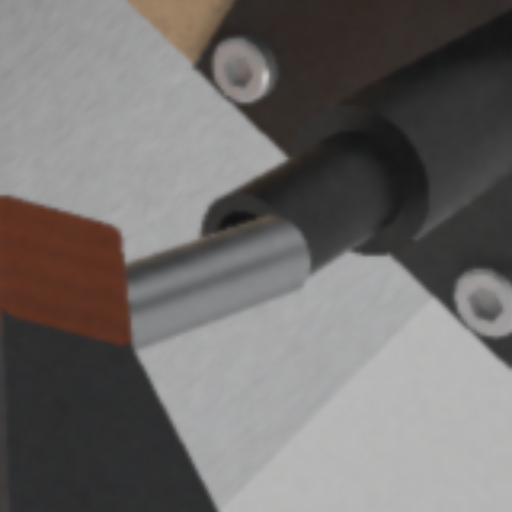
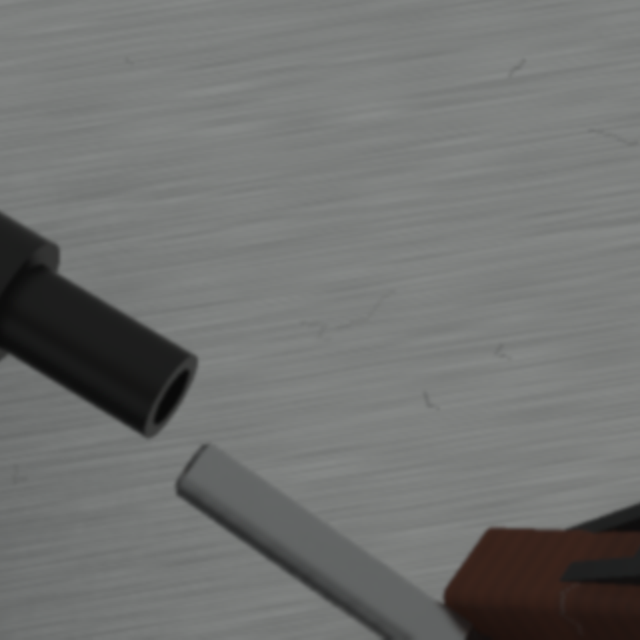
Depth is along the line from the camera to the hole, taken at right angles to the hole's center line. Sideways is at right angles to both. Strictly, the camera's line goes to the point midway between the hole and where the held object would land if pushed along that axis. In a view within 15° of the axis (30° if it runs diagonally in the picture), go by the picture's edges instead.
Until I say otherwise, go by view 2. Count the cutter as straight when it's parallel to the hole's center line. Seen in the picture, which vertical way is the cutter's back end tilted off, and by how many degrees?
Down, 4°

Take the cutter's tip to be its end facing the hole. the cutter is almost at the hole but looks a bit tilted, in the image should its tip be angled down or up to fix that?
its tip should be angled down.

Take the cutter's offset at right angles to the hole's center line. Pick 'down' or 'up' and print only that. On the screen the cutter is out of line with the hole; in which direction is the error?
down

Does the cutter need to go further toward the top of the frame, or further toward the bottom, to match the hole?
Further toward the top

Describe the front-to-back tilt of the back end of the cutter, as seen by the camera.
Leaning away from the camera

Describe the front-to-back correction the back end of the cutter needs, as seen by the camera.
Leaning toward the camera

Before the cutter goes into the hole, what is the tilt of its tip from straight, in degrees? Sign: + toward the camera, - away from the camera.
+8°

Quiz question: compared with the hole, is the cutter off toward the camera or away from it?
Toward it

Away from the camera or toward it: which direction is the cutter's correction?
Away from the camera.
